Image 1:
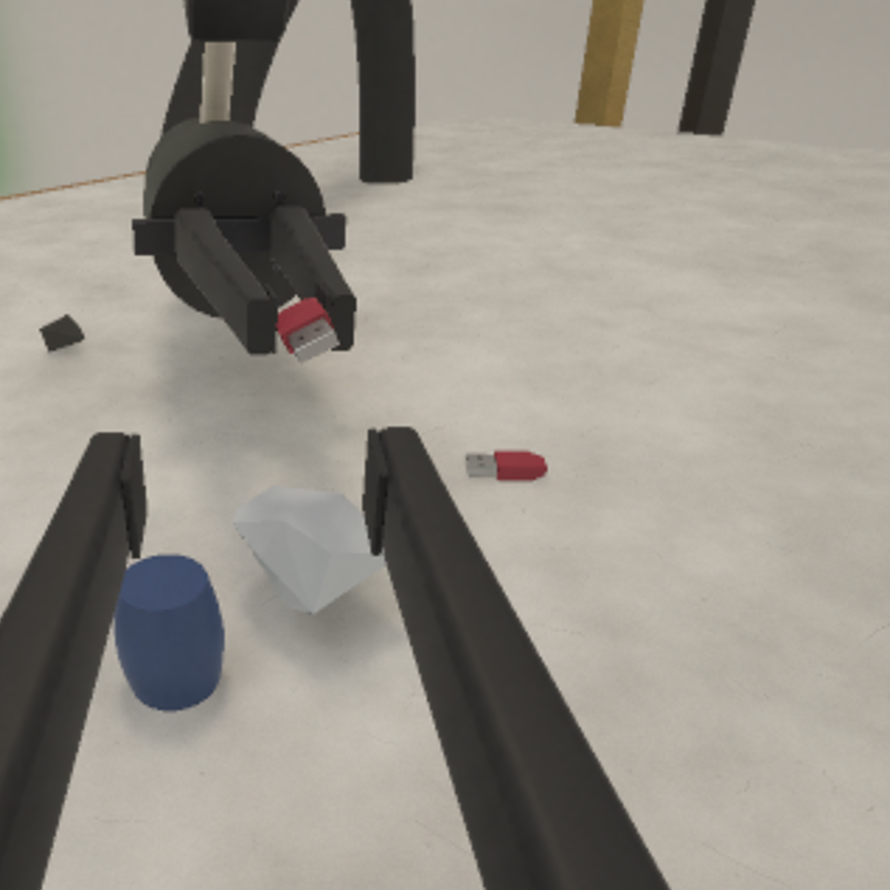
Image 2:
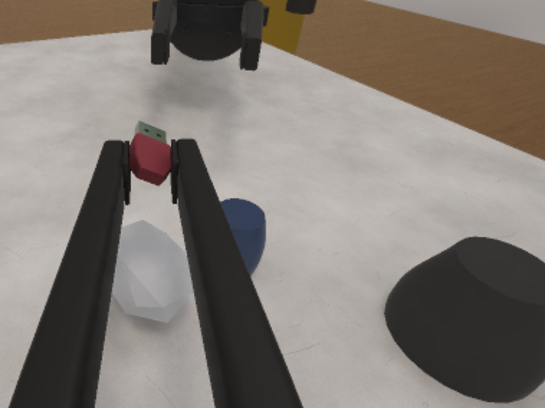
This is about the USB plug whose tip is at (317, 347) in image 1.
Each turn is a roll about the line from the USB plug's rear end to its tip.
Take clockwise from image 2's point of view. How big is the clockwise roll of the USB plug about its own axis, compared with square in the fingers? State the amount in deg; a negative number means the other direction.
26
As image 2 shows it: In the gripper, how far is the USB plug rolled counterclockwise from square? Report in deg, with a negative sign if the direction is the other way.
-26
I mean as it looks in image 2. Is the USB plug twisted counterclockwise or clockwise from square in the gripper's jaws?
clockwise
